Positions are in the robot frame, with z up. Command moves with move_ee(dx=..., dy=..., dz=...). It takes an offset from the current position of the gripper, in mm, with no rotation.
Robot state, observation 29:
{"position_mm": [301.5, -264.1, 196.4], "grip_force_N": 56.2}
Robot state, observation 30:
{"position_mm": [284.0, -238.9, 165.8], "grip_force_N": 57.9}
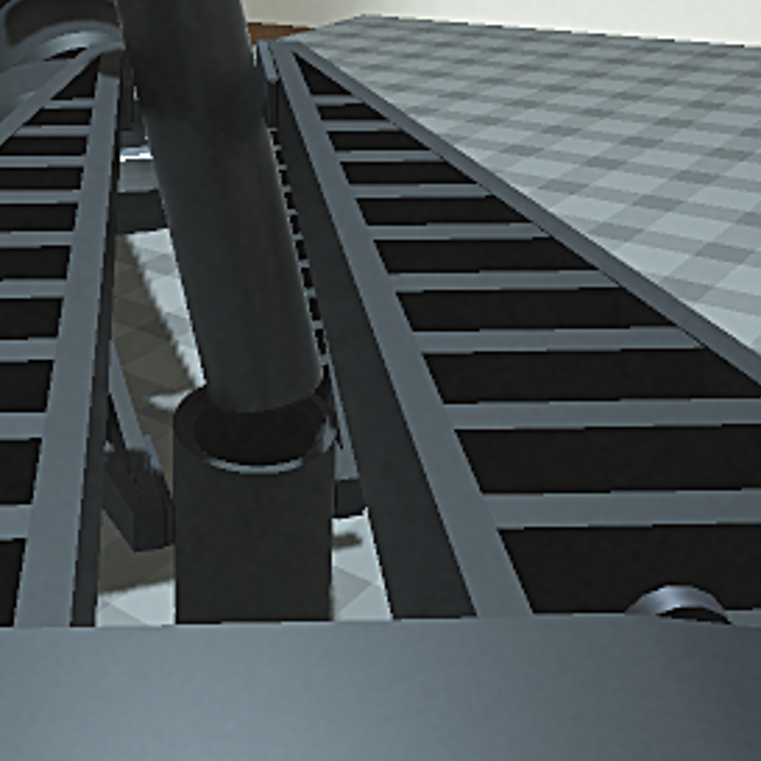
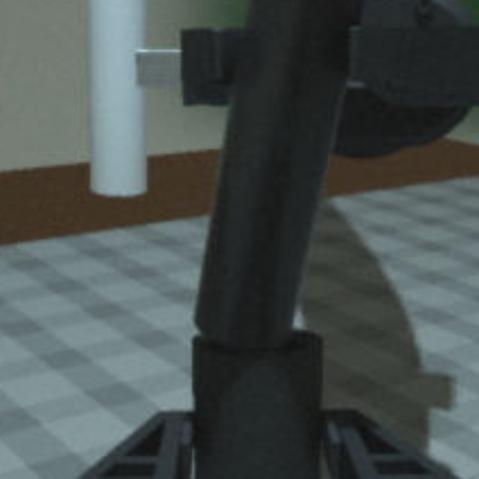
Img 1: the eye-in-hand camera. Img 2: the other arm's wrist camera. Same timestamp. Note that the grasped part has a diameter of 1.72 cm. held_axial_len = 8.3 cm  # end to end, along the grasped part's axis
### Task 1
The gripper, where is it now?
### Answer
[284.0, -238.9, 165.8]

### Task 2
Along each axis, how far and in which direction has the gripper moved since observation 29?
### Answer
[-17.5, 25.2, -30.6]

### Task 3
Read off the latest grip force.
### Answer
57.9 N
